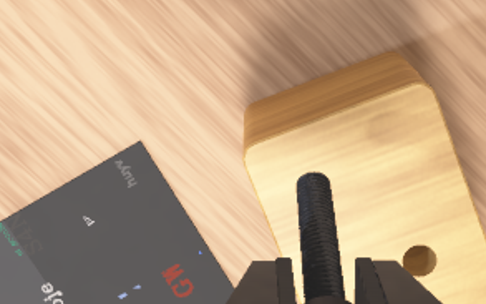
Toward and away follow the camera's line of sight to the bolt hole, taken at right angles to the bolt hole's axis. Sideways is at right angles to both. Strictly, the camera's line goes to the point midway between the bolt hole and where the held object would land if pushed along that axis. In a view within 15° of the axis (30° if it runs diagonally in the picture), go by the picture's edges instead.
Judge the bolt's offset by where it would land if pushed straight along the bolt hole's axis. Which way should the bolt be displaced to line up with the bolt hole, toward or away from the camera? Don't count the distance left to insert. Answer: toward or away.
away
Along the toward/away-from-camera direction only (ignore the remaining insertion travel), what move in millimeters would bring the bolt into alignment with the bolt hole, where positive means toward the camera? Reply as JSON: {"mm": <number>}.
{"mm": -27.5}
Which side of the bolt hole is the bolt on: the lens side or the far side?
the lens side
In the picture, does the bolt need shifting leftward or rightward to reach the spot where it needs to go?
It needs shifting rightward.
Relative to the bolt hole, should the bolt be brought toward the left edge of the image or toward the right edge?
It should be brought toward the right edge.
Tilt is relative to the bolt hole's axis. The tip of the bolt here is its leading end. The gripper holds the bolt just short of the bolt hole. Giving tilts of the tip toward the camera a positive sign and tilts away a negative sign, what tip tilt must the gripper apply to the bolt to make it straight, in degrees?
-18°
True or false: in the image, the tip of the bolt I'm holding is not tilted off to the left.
True
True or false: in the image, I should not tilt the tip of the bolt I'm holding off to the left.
False
